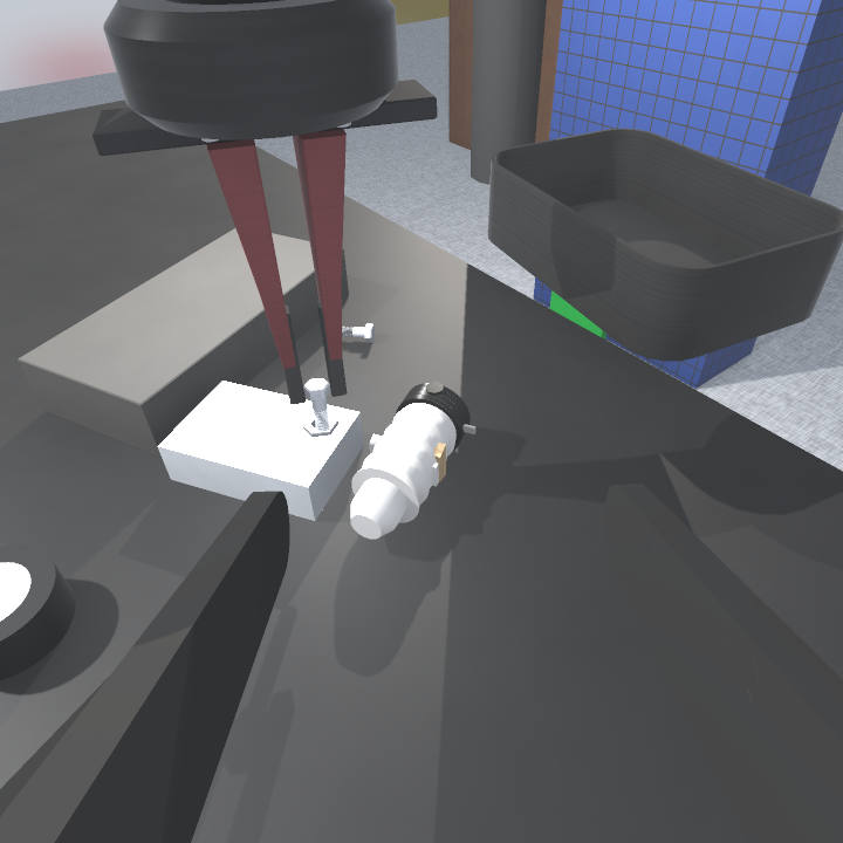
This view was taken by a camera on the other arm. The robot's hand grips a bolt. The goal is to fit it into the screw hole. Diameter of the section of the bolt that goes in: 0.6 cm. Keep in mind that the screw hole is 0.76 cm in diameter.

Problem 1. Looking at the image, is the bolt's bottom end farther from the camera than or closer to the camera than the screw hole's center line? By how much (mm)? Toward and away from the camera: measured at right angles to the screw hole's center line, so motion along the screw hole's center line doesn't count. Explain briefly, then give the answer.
Leading end at (323, 427), screw hole at (320, 422)
Gap along the axis ≈ 9.5 mm
Pushed straight in, it lands at (326, 444)
Its miss has a component of 22.3 px closer to the camera
Scale that way ≈ 1.54 px/mm
Offset = 22.3 / 1.54 = 14.5 mm
Final answer: 14.5 mm closer
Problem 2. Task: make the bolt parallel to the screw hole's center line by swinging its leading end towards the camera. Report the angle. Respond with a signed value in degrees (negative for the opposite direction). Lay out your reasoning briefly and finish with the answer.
Leading end at (323, 427)
20 mm back along its center line: (316, 387)
If it were straight, that would be at (316, 388)
The difference has a component of 1.6 px farther from the camera
At about 1.55 px/mm, that's 1.6 / 1.55 = 1.0 mm
Its rear end leans asin(1.0 / 20) = 3° that way, so its leading end points closer to the camera
Final answer: -3
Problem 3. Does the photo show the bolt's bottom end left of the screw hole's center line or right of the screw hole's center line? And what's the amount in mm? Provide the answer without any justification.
0.9 mm right
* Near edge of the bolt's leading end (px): (324, 431)
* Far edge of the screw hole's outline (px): (319, 417)
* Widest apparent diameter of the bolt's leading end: 14 px
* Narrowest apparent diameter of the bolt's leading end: 9 px
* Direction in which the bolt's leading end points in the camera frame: [0.03, 0.79, 0.61]
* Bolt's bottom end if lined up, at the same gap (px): (317, 405)
